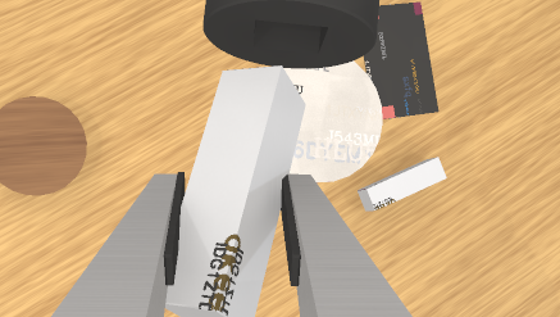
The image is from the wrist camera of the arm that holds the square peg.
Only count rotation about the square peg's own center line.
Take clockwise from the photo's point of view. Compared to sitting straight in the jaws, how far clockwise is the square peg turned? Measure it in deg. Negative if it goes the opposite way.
-27
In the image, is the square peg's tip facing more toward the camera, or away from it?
Away
